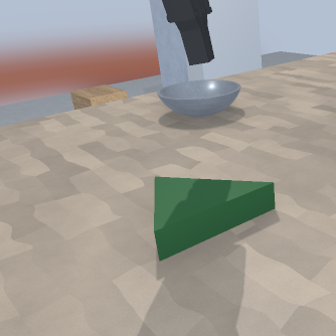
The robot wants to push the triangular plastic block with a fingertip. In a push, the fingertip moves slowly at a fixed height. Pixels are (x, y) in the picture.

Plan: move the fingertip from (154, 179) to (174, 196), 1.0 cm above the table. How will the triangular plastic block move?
It slides, and turns counterclockwise by about 25° (seen from above).
